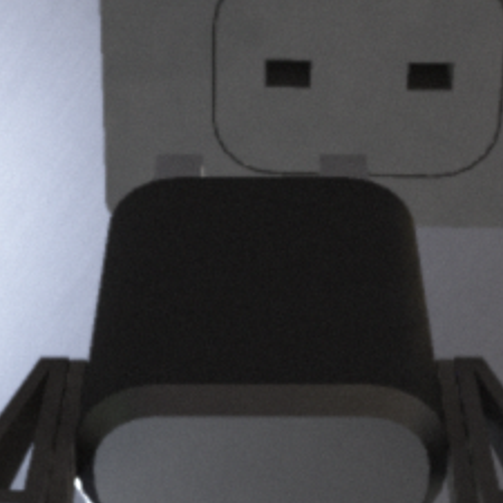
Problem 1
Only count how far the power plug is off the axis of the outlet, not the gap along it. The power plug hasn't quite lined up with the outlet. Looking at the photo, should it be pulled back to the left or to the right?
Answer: It should be pulled back to the right.
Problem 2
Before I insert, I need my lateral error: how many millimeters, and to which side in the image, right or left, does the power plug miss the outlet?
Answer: 14.7 mm, left
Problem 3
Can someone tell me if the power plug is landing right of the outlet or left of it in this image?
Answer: It's landing left of it.
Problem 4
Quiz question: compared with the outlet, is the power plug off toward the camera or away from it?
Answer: Toward it
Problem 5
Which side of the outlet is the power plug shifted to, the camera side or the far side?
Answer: The camera side, 3.0 mm.
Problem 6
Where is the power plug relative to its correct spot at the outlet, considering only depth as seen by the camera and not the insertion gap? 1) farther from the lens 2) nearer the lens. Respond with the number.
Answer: 2
